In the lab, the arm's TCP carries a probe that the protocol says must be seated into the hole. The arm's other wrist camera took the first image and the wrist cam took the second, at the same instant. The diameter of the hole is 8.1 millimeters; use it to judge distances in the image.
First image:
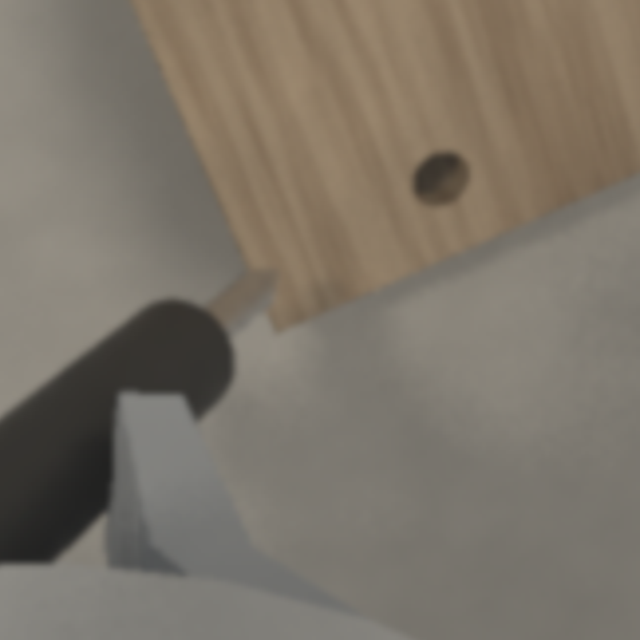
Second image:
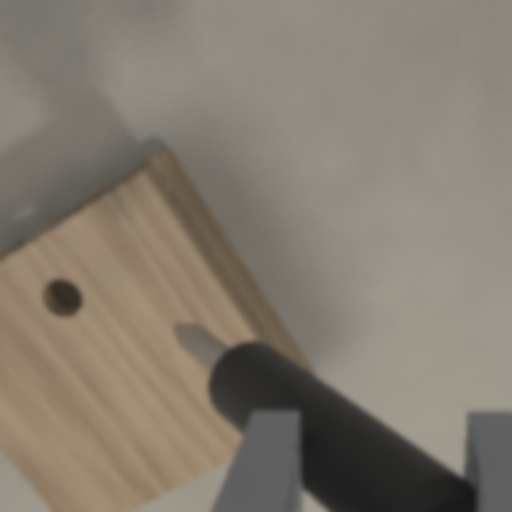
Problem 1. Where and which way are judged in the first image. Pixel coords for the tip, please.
(277, 270)
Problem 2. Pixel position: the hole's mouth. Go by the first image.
(440, 179)
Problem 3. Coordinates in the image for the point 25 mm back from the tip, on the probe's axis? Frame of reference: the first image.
(198, 339)
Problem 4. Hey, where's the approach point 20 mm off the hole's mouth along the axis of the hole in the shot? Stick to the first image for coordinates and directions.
(486, 228)
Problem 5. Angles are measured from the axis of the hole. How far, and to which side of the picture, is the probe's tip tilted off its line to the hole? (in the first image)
31° to the right
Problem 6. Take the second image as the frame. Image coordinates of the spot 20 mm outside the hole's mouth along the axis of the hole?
(32, 333)
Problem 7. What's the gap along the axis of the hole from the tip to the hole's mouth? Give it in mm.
27 mm
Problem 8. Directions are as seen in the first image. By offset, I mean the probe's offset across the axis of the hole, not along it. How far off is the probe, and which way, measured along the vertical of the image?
3 mm toward the bottom
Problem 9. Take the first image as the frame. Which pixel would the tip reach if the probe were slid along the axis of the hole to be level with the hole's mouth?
(241, 199)
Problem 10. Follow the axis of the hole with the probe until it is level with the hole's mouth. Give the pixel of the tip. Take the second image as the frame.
(198, 278)
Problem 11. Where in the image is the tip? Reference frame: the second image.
(174, 324)
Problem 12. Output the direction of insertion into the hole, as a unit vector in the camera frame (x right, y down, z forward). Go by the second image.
[0.00, -0.48, 0.88]
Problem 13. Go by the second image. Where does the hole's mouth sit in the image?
(62, 298)
